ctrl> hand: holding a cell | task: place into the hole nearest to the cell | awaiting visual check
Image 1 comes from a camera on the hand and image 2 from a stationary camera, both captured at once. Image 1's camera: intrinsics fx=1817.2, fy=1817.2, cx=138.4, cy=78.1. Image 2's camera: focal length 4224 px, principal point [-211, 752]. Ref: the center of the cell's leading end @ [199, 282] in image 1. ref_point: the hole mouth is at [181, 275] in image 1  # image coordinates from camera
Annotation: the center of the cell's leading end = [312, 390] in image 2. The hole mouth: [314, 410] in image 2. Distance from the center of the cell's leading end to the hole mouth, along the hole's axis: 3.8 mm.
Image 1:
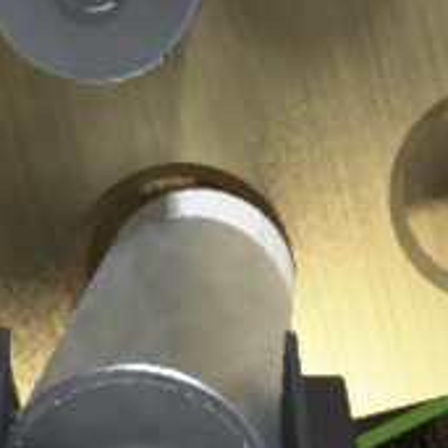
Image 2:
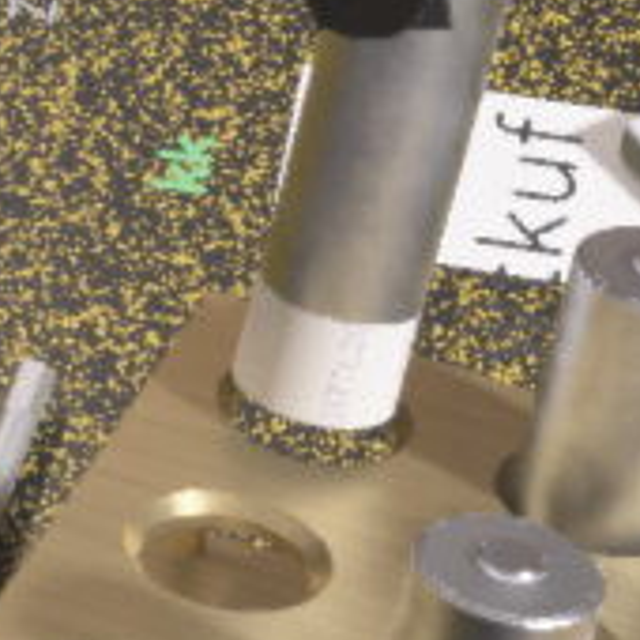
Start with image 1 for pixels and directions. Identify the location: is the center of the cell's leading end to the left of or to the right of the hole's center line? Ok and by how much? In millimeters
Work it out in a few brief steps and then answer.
Tip at [199, 282], hole at [181, 275]
Gap along the axis ≈ 3.8 mm
Pushed straight in, it lands at [197, 275]
Its miss has a component of 16.7 px right
Scale that way ≈ 8.91 px/mm
Offset = 16.7 / 8.91 = 1.9 mm
=> 1.9 mm right
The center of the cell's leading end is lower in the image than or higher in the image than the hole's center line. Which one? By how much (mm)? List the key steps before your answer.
Tip at [199, 282], hole at [181, 275]
Gap along the axis ≈ 3.8 mm
Pushed straight in, it lands at [197, 275]
Its miss has a component of 0.2 px toward the bottom of the picture
Scale that way ≈ 8.75 px/mm
Offset = 0.2 / 8.75 = 0.0 mm
=> 0.0 mm
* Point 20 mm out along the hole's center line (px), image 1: [186, 318]
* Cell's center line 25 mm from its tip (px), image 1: [181, 342]
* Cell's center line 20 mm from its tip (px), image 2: [351, 249]
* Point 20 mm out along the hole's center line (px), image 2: [346, 275]
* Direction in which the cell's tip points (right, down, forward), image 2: [-0.18, 0.84, 0.52]
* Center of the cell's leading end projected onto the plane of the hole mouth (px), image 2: [307, 415]
